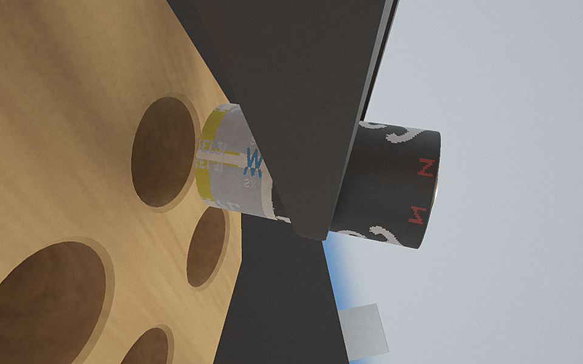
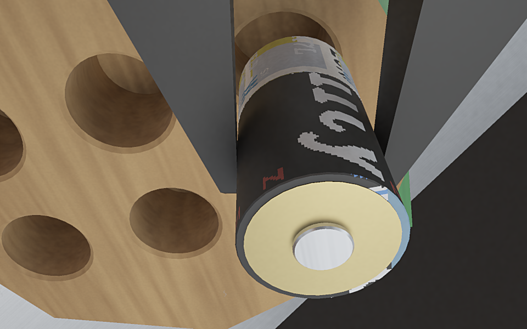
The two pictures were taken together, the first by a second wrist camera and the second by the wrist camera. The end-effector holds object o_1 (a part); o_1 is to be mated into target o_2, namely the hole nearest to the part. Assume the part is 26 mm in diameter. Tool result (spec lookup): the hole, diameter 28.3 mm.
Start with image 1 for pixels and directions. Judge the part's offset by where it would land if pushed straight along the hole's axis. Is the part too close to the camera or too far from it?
Too far
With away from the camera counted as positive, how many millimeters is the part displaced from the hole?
1.4 mm
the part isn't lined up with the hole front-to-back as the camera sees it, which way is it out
back, away from the camera
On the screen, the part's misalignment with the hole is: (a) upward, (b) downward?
(a) upward
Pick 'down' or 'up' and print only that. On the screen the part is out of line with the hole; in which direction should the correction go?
down
